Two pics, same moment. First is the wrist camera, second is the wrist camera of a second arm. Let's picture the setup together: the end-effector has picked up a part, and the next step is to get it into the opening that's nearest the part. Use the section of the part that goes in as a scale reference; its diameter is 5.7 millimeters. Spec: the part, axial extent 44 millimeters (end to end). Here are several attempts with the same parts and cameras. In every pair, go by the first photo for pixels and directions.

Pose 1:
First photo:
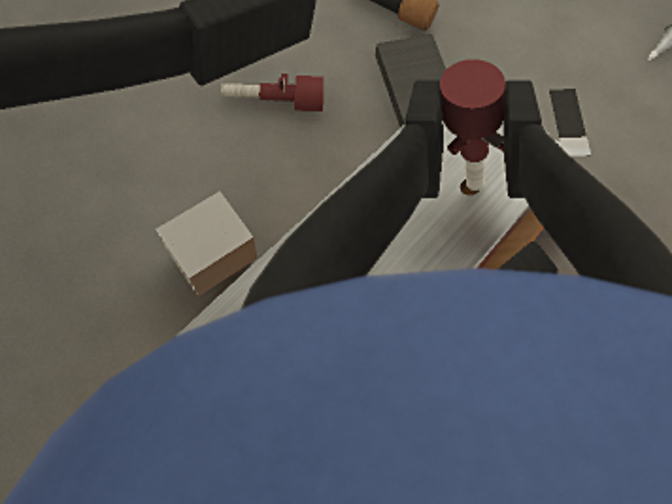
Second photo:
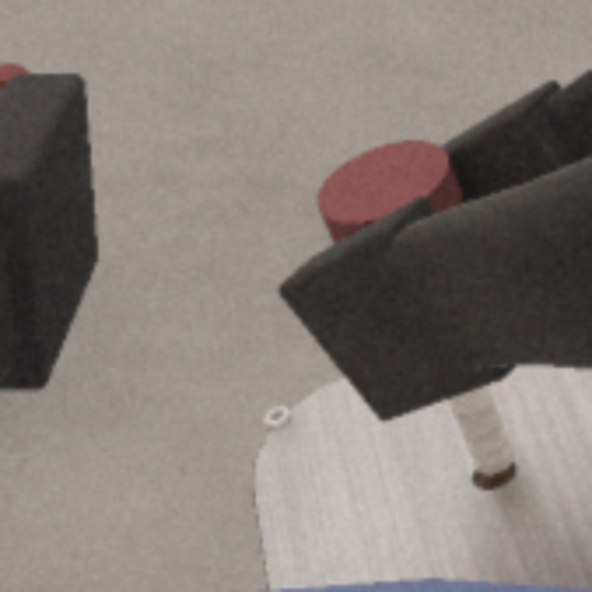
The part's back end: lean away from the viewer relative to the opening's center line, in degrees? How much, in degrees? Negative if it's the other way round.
0

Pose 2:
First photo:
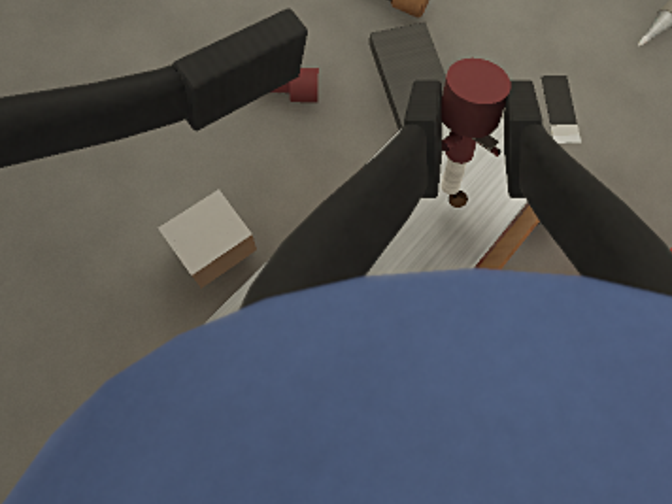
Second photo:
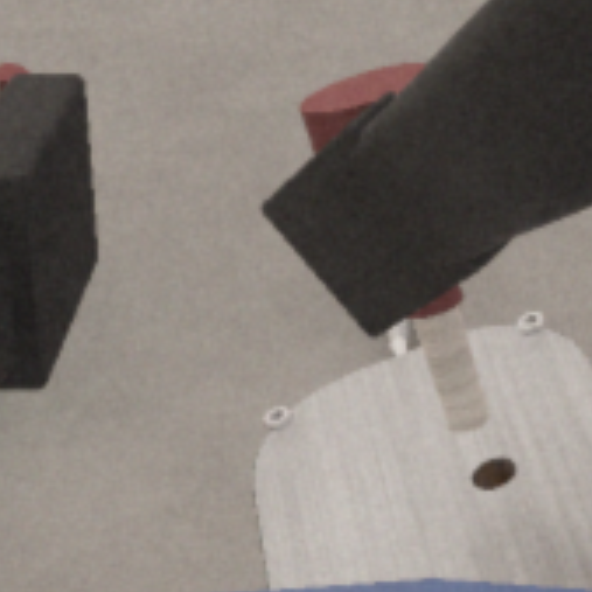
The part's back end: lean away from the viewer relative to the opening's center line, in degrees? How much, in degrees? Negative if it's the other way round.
8
